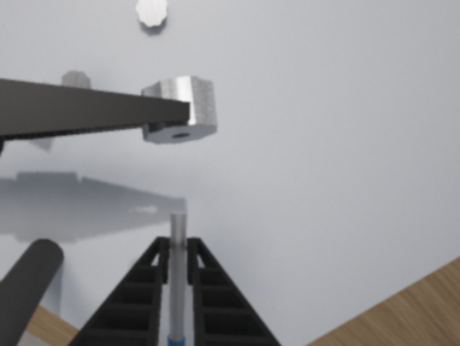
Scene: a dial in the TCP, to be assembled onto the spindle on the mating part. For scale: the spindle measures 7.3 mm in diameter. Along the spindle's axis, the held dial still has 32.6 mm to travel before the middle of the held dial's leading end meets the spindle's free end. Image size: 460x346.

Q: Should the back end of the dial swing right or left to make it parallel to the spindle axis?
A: right
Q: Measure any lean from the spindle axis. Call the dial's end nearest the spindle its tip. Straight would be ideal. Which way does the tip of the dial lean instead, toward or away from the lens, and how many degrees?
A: Toward the lens, 13°
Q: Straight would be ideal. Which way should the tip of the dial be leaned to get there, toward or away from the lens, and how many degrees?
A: Away from the lens, 13°
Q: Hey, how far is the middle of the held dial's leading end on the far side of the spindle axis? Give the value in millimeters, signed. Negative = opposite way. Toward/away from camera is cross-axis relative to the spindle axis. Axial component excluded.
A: -2.7
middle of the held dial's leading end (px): [180, 135]
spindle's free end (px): [178, 212]
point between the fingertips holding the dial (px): [188, 114]
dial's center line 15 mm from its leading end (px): [176, 98]
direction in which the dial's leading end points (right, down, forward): [0.12, 0.99, 0.01]
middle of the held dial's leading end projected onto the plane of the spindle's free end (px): [179, 214]
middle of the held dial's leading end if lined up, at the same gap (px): [180, 135]
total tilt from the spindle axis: 15°
